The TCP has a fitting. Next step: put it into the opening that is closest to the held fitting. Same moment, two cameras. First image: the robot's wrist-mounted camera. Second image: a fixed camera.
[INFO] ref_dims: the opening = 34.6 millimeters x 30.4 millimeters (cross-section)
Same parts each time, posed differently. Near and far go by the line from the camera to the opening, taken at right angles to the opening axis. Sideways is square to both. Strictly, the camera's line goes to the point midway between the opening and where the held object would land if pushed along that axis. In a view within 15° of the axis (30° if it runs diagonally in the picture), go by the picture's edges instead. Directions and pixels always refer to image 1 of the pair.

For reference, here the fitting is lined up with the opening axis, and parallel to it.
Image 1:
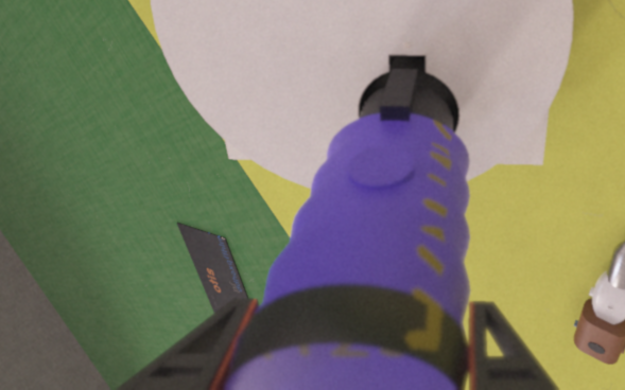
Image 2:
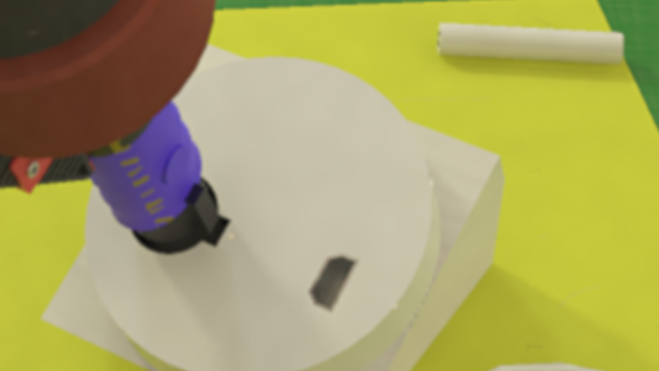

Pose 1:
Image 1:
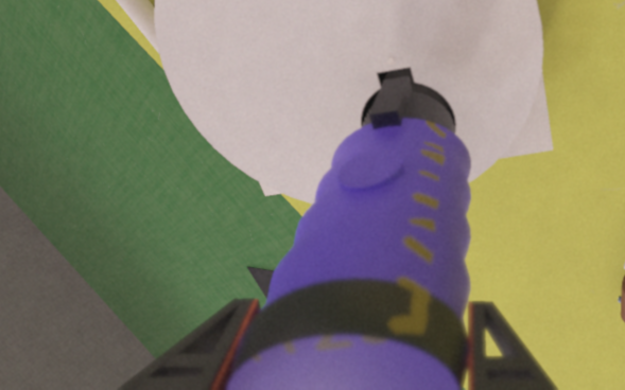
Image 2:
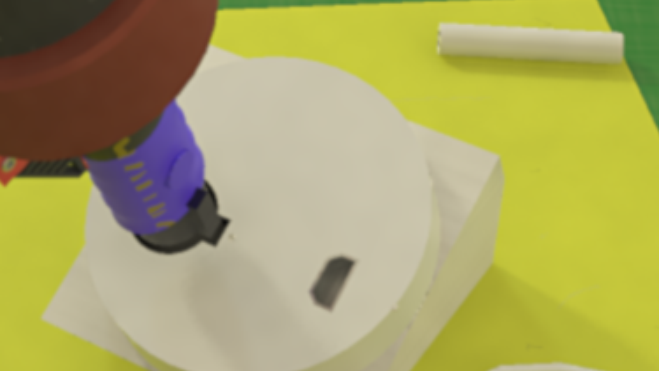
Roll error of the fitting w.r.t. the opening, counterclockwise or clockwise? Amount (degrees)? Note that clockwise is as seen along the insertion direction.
1 deg clockwise
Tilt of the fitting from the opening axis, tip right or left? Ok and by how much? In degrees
1 deg right
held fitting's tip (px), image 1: [410, 130]

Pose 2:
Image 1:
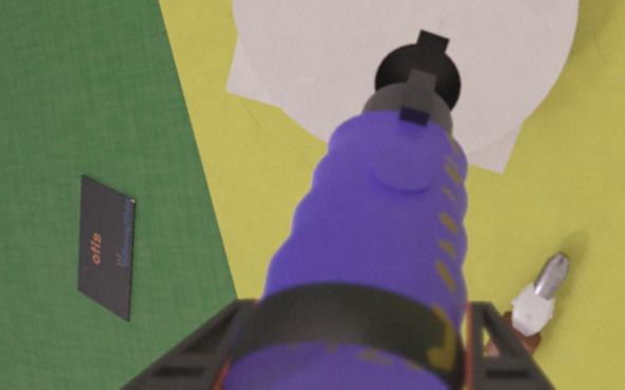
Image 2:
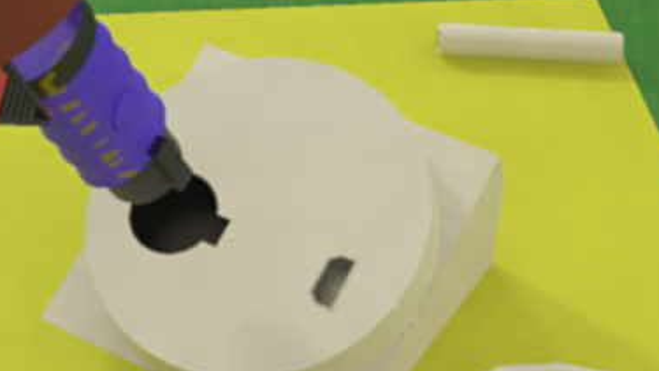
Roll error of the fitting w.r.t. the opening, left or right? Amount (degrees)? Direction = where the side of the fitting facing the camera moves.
1 deg left
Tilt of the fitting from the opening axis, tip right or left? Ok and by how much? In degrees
1 deg right
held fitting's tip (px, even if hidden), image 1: [407, 122]

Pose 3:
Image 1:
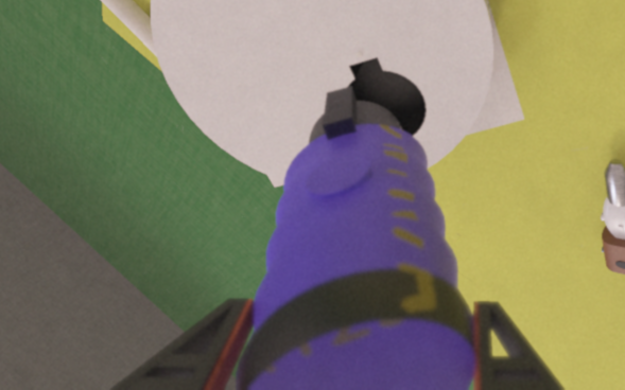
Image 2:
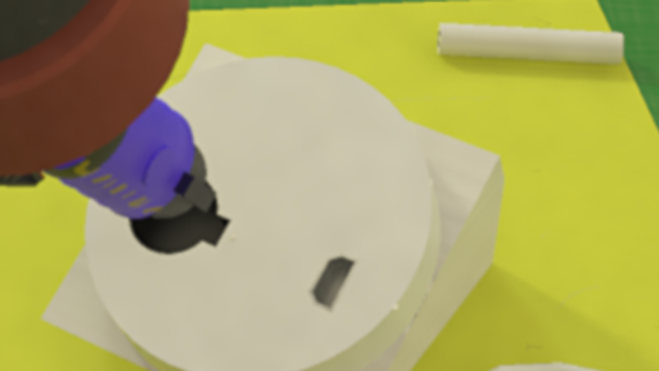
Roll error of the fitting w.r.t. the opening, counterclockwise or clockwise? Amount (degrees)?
7 deg clockwise
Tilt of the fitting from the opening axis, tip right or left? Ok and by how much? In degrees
10 deg left
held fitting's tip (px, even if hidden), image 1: [357, 141]

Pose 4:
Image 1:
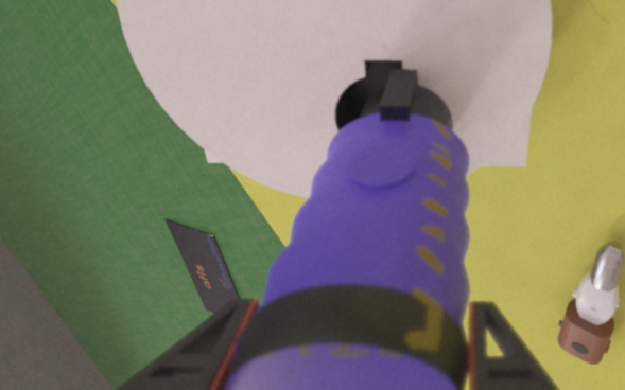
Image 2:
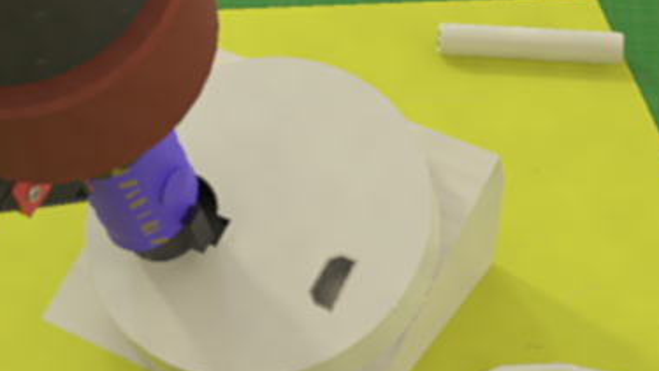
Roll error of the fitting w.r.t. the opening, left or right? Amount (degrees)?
0 deg
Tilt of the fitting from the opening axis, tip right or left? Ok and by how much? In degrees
1 deg right
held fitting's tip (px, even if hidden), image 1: [407, 122]
